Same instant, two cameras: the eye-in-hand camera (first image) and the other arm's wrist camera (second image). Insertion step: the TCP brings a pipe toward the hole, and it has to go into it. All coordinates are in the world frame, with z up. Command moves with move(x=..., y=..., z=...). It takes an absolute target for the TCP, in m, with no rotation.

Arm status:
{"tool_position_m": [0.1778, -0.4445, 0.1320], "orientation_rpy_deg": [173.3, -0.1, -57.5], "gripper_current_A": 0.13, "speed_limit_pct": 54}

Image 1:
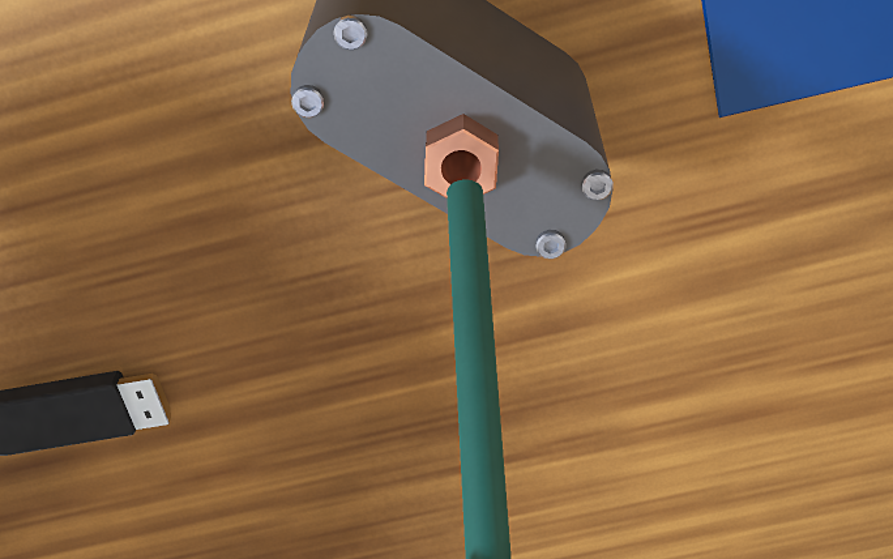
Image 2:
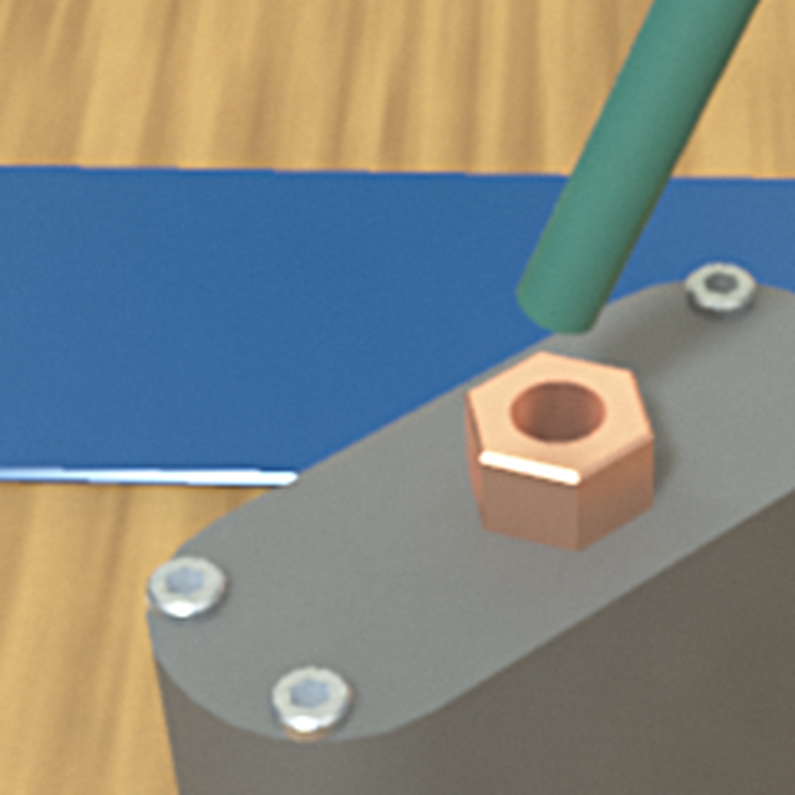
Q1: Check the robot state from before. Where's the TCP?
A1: [0.1778, -0.4445, 0.1320]
